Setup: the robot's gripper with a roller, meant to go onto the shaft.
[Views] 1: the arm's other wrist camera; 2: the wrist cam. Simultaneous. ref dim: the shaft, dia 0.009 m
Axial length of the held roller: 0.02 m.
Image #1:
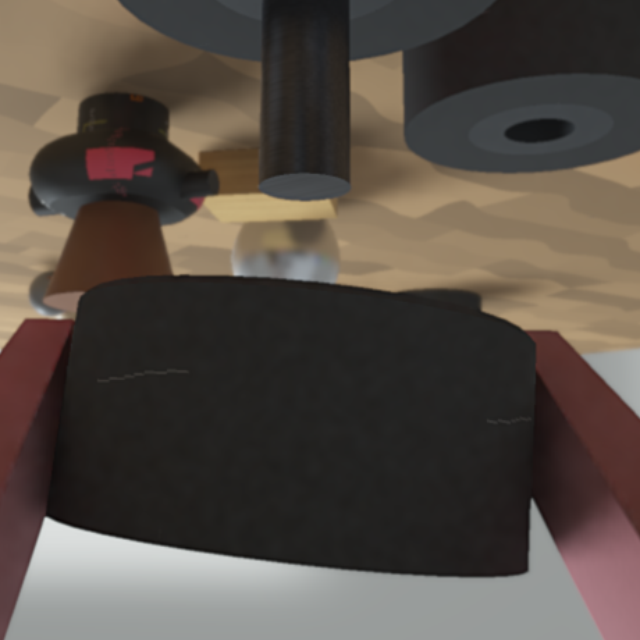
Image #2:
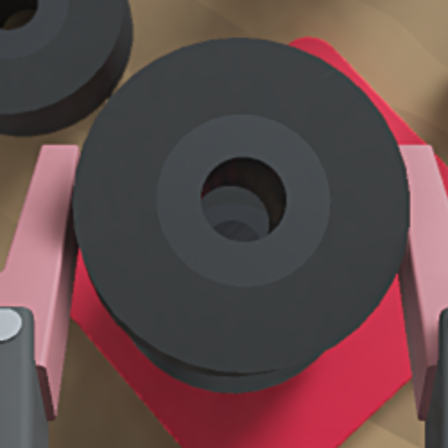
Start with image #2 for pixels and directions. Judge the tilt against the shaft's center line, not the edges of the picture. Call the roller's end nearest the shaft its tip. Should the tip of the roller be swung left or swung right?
It should be swung right.
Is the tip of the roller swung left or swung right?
It's swung left.
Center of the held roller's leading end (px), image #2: (231, 223)
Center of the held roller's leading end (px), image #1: (303, 322)
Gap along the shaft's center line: 12.9 mm
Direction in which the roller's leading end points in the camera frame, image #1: [0.11, -0.97, 0.23]
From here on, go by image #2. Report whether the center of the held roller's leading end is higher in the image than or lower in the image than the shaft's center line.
Higher
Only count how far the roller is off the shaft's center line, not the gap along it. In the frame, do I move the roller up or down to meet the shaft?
down
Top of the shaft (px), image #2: (232, 249)
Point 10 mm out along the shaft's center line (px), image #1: (304, 288)
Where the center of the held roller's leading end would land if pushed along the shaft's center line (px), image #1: (304, 194)
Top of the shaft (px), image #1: (304, 188)
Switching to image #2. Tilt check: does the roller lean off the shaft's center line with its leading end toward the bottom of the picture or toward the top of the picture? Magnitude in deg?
Down, 0.5 deg
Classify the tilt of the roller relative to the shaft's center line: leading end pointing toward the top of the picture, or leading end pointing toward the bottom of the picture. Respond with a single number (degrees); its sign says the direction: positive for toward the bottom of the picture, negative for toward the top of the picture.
0.5
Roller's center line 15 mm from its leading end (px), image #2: (240, 205)
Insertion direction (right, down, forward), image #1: [0.02, -0.97, 0.24]
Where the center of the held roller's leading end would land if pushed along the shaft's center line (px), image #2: (231, 236)
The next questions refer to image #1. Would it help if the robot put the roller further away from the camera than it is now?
No
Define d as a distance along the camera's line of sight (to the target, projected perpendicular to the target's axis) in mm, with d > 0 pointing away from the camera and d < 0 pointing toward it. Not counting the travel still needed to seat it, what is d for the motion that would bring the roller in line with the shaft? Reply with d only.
-2.0
